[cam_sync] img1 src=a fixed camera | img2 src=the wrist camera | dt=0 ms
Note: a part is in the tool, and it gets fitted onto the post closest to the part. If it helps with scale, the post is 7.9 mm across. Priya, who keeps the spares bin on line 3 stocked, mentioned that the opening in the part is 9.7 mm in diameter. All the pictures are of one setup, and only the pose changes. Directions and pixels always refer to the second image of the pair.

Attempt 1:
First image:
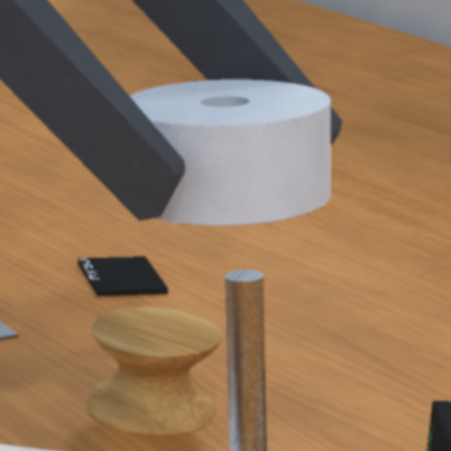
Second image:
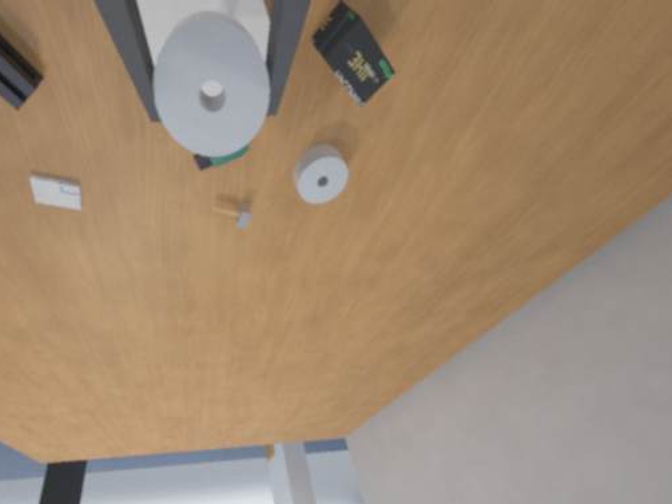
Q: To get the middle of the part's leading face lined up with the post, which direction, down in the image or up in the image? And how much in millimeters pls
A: 0 mm

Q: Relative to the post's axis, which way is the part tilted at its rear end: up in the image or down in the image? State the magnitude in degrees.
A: 0.0°

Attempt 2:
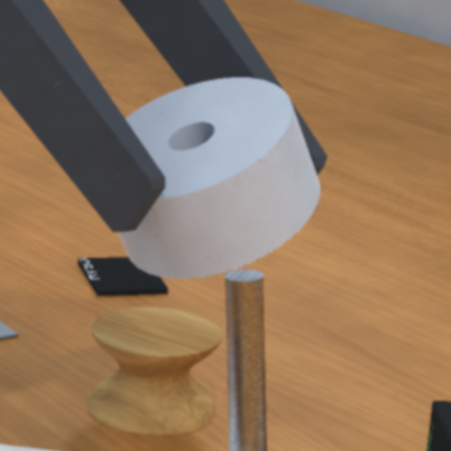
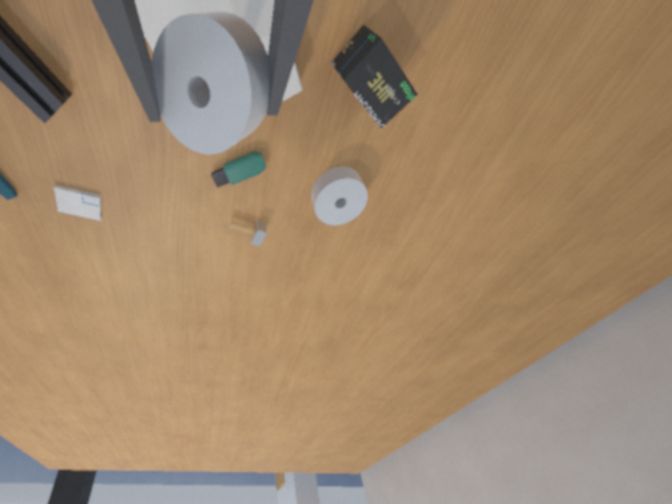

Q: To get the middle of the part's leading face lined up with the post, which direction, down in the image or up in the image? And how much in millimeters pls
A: Down, 3 mm

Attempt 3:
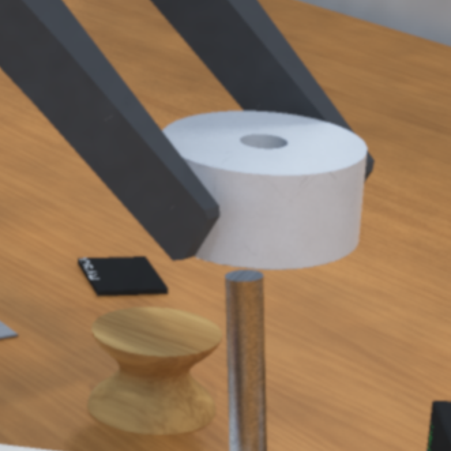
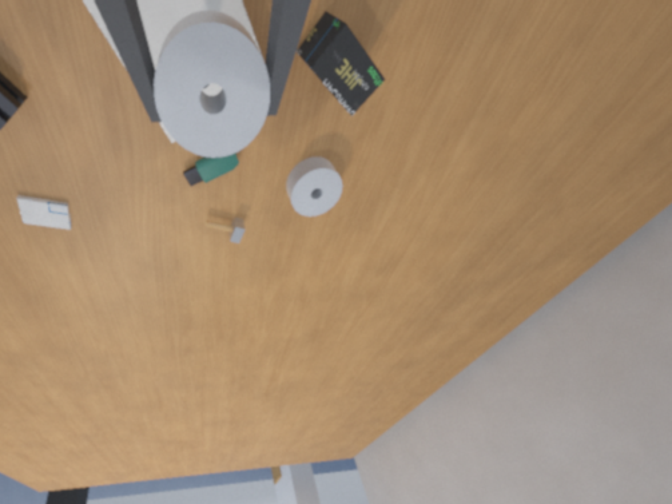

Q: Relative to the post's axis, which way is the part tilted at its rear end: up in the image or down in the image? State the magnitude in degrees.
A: Down, 6.2°

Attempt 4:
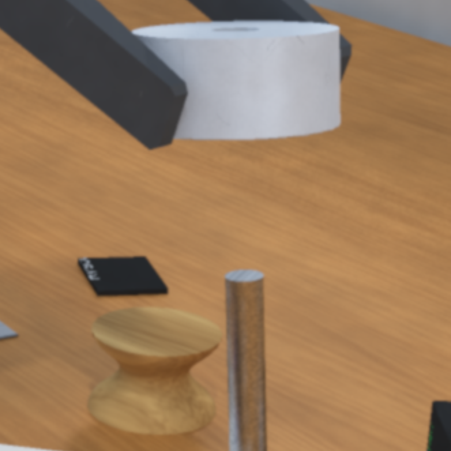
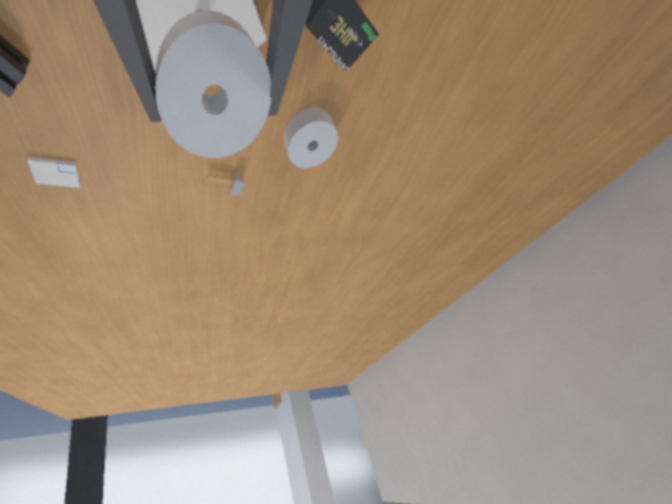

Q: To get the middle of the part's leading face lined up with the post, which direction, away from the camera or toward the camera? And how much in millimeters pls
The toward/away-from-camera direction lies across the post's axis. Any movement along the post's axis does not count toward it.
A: Away, 3 mm

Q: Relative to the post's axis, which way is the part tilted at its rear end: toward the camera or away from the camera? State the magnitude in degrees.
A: Toward, 3.9°

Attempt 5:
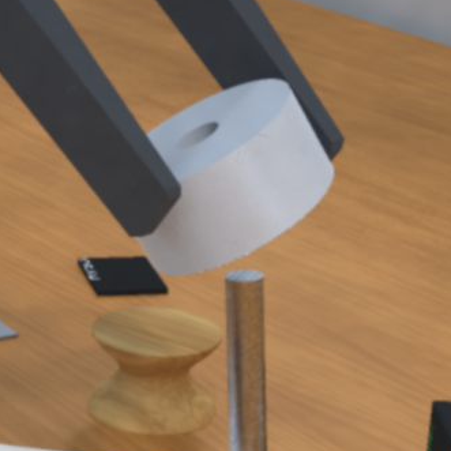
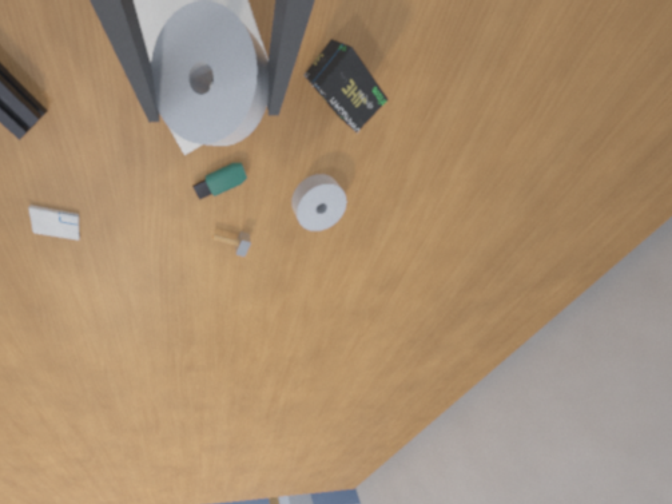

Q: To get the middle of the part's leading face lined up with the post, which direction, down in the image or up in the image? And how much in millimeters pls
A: 0 mm

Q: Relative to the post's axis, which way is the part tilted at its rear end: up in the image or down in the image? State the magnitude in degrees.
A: Up, 13.8°

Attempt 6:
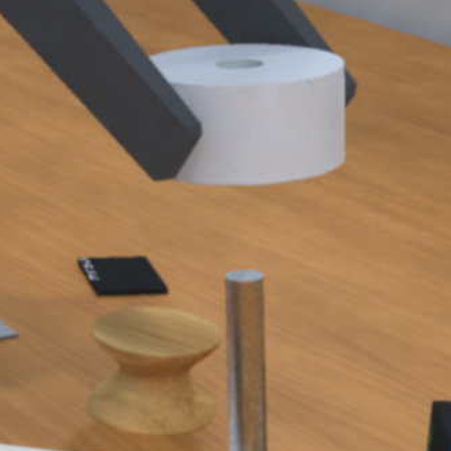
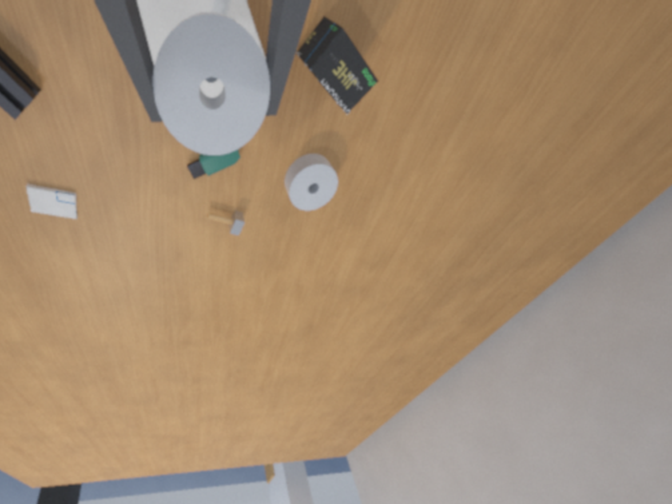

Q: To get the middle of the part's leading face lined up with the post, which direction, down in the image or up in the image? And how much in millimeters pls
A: 0 mm

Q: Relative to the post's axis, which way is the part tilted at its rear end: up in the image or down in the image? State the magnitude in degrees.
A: 0.0°
